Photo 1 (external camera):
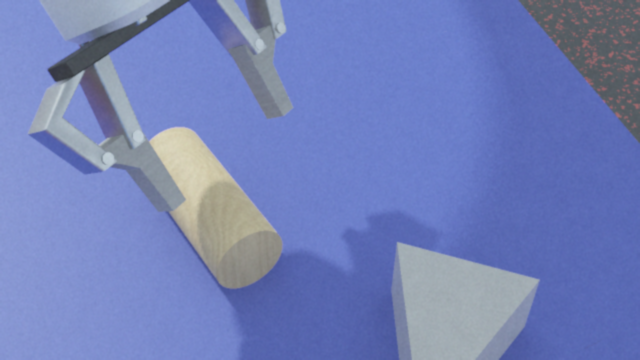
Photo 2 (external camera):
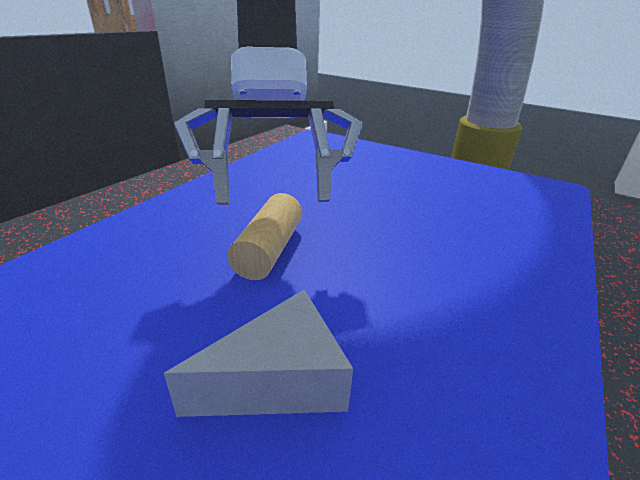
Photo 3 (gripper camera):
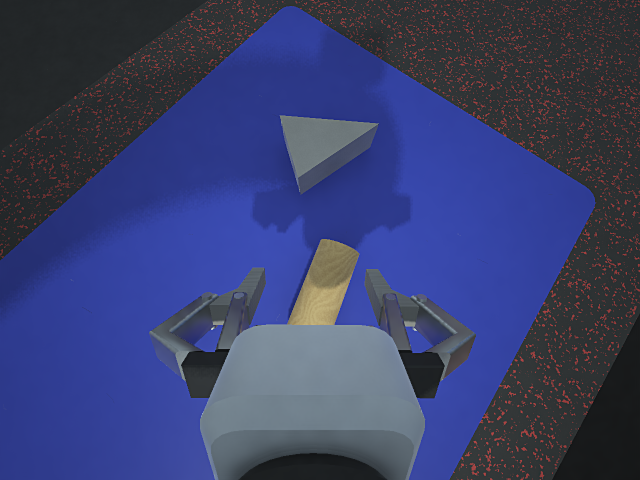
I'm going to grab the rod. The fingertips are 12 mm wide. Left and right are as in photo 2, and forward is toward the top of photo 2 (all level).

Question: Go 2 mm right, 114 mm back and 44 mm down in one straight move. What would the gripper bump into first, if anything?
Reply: The triangular block
